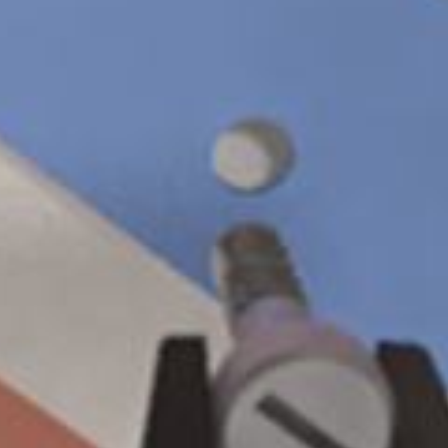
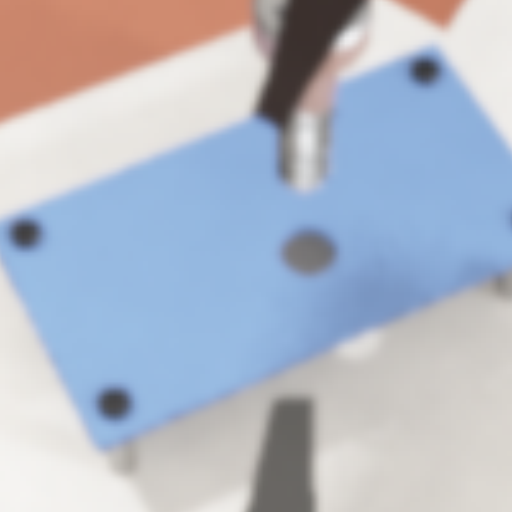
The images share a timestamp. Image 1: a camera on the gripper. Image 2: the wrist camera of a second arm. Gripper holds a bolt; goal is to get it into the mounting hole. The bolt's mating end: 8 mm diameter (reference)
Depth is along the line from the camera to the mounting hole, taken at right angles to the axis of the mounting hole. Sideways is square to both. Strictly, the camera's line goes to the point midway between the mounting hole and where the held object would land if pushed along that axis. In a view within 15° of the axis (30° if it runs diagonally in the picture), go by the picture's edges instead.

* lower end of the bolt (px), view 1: (248, 255)
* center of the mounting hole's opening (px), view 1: (253, 156)
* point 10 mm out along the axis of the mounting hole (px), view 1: (267, 188)
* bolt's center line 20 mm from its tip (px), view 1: (277, 344)
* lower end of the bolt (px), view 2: (302, 169)
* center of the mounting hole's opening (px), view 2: (308, 251)
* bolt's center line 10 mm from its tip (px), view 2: (304, 128)
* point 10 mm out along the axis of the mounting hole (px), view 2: (311, 216)
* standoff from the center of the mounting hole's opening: 29 mm
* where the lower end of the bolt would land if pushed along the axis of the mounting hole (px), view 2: (294, 273)
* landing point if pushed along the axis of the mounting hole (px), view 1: (212, 154)
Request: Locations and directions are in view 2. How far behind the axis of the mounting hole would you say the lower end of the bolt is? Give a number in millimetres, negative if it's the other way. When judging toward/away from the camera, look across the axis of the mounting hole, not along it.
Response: -4
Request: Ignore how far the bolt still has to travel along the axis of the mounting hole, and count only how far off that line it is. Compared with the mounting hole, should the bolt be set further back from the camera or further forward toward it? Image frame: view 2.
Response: Further back
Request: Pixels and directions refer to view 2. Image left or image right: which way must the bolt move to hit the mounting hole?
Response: Image right
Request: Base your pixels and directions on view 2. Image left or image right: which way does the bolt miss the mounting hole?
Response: Image left
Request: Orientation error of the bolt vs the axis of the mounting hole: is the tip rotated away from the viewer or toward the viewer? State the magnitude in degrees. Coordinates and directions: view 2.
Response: away, 0.5°
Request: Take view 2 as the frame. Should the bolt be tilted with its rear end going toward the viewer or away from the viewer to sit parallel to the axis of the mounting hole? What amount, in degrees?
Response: away, 0.5°
